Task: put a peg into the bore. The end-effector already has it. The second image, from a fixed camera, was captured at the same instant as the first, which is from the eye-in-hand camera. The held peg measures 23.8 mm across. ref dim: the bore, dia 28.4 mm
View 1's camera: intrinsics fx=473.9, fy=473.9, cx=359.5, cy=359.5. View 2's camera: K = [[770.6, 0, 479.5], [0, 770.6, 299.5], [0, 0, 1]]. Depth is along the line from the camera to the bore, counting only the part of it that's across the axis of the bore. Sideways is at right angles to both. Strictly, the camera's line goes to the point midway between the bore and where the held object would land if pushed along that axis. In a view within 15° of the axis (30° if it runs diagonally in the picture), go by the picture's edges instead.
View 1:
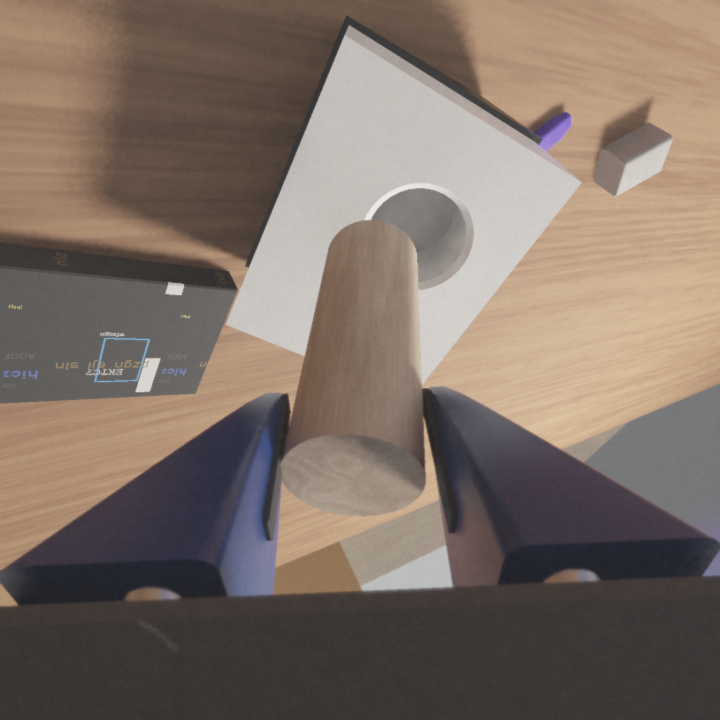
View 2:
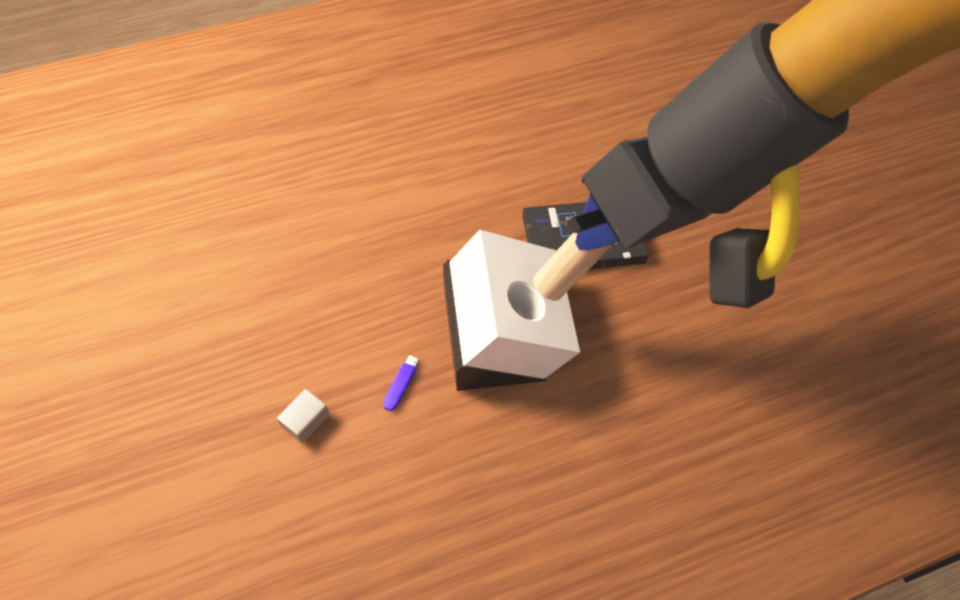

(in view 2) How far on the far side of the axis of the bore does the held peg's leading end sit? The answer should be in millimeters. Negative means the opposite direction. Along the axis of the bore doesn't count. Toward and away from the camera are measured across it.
12.6
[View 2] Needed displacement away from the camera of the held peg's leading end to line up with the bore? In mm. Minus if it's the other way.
-12.6
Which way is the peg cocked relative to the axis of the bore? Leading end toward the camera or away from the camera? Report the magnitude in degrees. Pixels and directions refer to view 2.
5 deg toward
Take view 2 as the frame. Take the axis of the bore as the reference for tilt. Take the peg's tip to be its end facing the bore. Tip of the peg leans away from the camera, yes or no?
No
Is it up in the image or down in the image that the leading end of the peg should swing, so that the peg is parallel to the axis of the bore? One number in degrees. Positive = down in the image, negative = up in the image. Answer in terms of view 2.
-5
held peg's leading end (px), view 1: (371, 261)
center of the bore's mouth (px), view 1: (416, 240)
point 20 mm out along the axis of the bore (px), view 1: (423, 273)
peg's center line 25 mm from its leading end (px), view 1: (366, 321)
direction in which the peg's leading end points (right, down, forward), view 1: [0.07, -0.69, 0.72]
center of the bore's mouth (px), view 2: (526, 300)
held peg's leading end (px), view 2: (547, 287)
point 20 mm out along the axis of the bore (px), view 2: (543, 285)
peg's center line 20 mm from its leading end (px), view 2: (564, 269)
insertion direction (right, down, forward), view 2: [-0.53, 0.50, 0.69]
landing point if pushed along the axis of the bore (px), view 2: (537, 295)
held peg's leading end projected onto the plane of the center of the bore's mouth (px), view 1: (371, 242)
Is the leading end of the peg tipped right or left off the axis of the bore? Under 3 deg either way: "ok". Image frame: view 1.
right
